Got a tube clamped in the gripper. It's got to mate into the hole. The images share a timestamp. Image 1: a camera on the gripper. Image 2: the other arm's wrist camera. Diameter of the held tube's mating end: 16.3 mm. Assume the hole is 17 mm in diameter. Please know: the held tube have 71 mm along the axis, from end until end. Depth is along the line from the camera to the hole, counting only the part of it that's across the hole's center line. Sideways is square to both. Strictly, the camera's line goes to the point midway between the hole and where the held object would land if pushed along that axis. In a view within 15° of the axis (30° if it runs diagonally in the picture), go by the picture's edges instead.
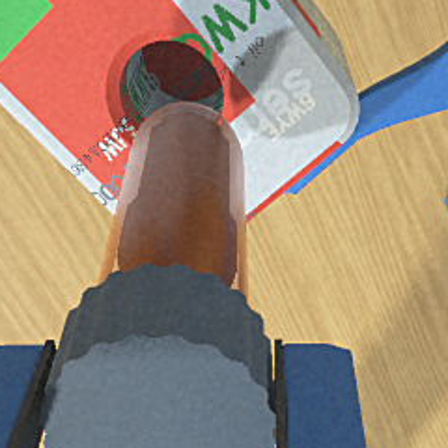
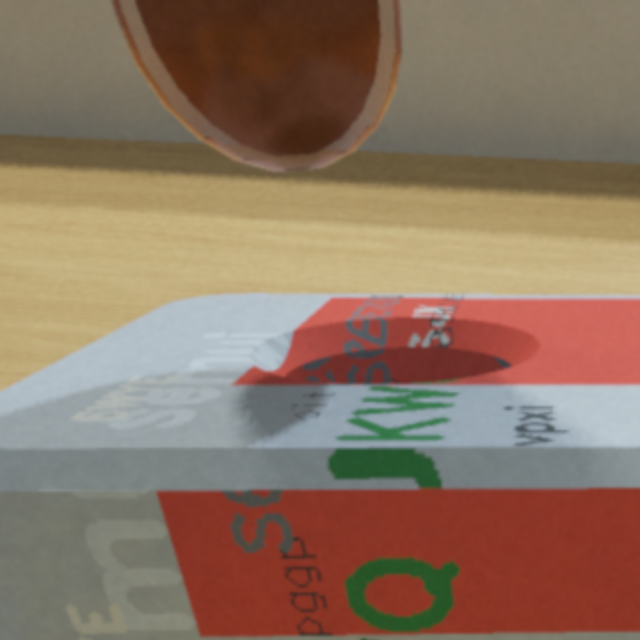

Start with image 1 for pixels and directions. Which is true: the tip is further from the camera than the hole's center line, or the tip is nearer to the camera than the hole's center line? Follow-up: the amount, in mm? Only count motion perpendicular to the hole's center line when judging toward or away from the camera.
1.8 mm further
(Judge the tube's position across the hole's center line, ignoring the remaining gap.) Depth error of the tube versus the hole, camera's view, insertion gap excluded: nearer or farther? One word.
farther
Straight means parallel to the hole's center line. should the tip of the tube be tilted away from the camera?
yes
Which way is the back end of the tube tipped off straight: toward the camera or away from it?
The back end is tipped away from the camera.
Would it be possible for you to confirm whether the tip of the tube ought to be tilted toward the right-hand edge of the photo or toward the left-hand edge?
It ought to be tilted toward the right-hand edge.
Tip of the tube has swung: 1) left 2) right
1
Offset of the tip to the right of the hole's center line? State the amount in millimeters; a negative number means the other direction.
4.7
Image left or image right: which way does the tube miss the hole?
Image right
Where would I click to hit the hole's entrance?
(170, 99)
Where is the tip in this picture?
(189, 142)
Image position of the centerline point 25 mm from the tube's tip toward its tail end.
(182, 211)
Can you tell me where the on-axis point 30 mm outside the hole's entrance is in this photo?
(148, 160)
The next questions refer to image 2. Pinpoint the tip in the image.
(298, 168)
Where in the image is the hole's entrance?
(398, 346)
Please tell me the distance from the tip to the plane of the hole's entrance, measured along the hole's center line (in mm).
11.1
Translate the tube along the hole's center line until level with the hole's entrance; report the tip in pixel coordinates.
(328, 348)
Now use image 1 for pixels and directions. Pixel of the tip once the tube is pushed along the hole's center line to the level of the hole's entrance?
(195, 121)
